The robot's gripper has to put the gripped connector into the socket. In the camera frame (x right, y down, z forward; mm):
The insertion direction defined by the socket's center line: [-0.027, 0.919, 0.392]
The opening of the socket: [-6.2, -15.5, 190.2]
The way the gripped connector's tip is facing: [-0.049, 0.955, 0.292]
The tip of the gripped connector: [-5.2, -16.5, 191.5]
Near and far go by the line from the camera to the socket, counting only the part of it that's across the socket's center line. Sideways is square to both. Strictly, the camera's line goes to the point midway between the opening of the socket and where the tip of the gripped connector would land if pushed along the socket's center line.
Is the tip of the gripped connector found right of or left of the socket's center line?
right
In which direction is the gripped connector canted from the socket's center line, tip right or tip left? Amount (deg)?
left, 1.4°
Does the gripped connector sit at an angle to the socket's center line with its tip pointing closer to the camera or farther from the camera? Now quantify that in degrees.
closer, 6.1°
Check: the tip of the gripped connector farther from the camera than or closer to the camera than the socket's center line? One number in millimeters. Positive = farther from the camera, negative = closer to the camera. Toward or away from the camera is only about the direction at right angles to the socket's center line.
+1.6
